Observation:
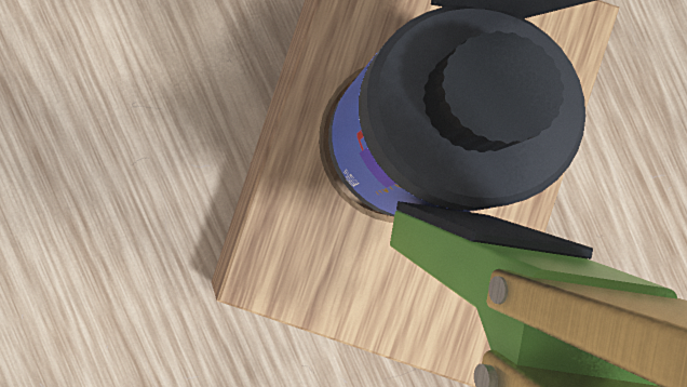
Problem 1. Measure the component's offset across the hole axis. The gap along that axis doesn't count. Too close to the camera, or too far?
Too close.

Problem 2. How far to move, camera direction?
1 mm away from the camera.

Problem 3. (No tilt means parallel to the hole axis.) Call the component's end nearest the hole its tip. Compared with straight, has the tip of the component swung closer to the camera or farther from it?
farther

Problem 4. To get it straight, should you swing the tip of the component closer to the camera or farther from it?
closer

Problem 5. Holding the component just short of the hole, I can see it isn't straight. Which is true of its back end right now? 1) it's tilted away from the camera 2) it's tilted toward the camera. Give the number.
2

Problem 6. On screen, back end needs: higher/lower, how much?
Lower, 11°

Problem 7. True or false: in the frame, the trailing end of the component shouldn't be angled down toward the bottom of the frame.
False
